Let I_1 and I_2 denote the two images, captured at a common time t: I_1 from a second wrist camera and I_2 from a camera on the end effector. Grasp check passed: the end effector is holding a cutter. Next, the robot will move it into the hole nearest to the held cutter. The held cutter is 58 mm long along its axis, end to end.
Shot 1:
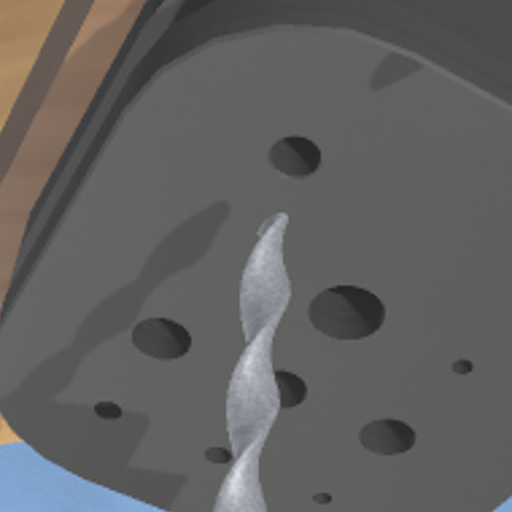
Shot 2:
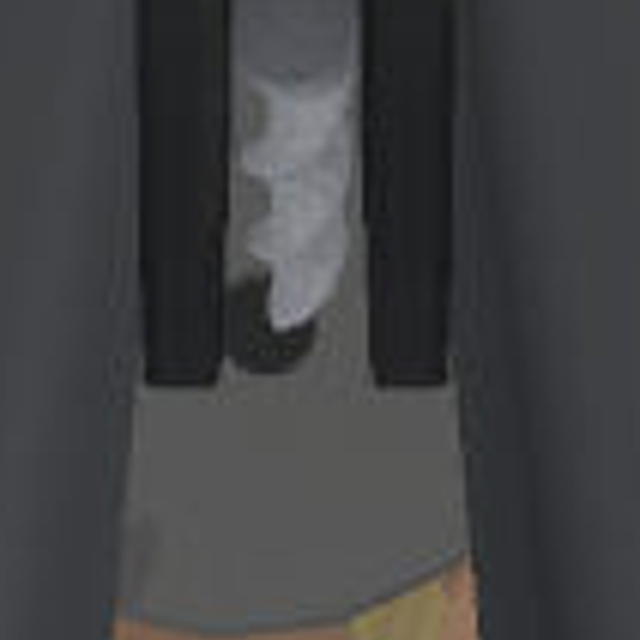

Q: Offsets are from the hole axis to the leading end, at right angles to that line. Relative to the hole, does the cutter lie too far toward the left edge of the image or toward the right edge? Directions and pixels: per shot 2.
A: It lies too far toward the right edge.

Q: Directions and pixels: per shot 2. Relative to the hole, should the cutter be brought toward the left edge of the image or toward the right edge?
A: It should be brought toward the left edge.

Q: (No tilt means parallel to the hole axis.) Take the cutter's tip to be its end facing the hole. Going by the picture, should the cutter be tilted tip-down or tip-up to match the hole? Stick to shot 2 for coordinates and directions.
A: tip-up

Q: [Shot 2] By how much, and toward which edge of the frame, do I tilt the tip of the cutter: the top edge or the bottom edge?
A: 10° toward the top edge

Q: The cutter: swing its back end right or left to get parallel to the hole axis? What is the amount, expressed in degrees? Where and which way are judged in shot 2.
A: 1 degree right

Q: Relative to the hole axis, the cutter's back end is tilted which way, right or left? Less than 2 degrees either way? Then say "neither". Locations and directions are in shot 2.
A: neither

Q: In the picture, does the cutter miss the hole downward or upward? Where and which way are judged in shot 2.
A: It misses upward in the picture.

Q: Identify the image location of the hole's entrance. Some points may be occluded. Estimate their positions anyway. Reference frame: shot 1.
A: (295, 158)

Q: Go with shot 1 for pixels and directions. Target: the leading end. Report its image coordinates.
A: (272, 226)

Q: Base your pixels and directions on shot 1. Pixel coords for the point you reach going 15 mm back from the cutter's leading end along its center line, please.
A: (257, 362)

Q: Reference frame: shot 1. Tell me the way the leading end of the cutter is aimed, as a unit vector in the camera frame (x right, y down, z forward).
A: [0.11, -0.88, 0.46]

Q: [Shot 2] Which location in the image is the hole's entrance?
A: (265, 324)

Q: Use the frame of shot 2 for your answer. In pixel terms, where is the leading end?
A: (295, 284)

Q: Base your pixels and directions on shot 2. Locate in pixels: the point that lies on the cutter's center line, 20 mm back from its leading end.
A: (295, 147)

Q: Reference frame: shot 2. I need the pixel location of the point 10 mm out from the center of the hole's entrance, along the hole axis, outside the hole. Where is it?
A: (268, 305)

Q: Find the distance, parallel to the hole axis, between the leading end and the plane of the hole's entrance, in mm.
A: 8.8 mm

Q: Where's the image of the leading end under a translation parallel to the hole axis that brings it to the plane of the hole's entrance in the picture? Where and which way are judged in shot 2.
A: (291, 301)

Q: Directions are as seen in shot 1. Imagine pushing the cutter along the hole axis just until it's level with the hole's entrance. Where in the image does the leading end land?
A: (280, 165)

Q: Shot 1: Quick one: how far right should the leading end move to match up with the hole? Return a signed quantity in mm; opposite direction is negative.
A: 1.4

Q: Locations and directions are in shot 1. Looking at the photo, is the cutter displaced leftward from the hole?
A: Yes

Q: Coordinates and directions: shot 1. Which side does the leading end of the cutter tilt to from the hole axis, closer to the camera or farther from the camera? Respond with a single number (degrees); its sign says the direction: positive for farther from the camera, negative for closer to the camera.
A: -11
